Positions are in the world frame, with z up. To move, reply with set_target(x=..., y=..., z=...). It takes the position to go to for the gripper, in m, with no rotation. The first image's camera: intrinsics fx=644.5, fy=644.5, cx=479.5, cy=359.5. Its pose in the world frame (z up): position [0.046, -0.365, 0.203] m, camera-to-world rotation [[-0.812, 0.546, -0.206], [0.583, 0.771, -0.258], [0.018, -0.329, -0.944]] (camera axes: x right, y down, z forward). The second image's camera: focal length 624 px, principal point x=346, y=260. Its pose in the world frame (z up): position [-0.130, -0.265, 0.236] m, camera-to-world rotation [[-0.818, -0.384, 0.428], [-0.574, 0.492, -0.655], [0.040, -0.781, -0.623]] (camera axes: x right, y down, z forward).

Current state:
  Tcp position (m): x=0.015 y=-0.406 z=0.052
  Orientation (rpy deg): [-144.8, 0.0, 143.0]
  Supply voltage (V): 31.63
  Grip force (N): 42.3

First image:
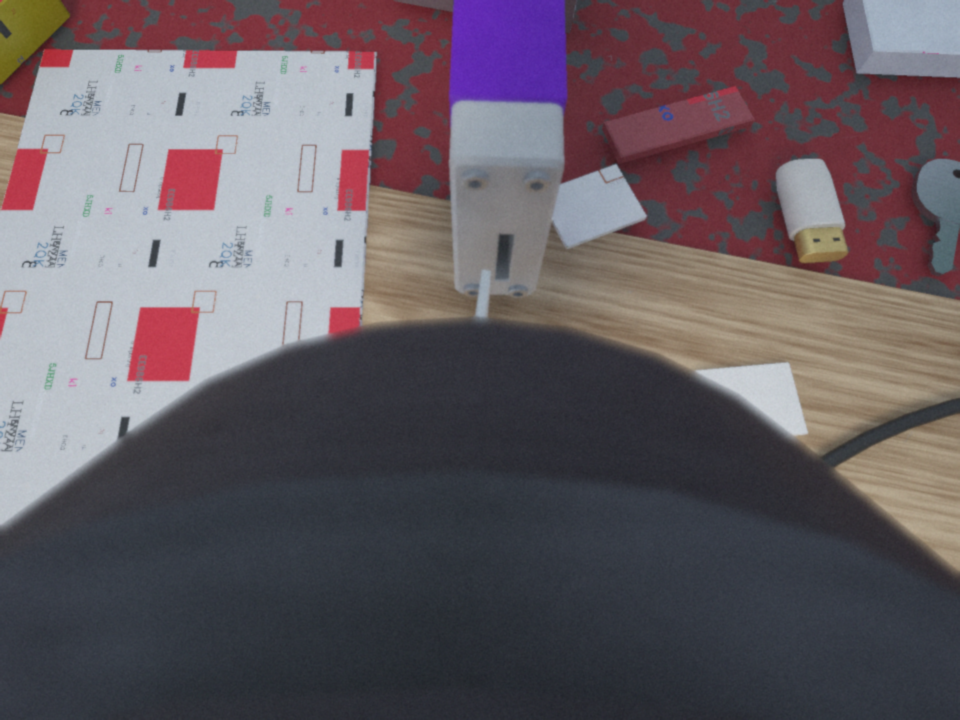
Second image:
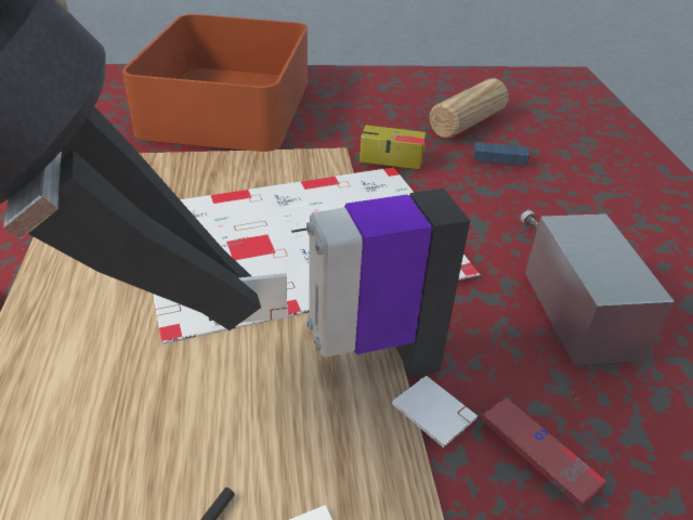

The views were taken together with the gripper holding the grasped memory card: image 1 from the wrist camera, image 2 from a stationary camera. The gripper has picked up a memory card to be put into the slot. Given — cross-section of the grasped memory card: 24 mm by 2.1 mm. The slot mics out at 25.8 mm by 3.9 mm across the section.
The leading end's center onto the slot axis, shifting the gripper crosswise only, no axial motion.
set_target(x=0.011, y=-0.403, z=0.047)
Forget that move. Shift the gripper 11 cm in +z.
set_target(x=0.015, y=-0.406, z=0.162)
